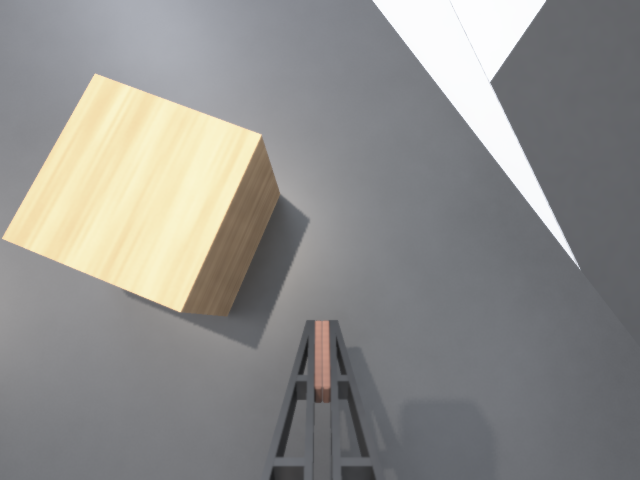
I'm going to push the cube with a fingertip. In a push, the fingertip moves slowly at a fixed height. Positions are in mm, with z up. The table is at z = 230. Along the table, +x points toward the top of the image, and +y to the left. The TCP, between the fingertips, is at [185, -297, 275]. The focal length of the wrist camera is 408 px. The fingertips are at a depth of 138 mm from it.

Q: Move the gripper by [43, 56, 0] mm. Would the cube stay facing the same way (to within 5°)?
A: Yes
